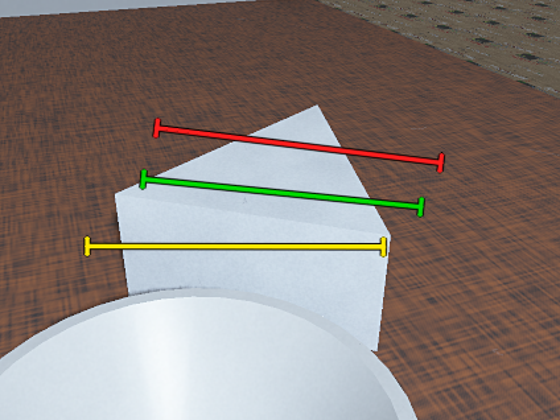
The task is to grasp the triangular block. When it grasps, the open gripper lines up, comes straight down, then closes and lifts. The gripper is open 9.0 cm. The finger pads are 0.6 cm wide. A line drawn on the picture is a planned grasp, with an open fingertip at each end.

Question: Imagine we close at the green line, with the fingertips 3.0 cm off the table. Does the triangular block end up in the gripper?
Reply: Yes
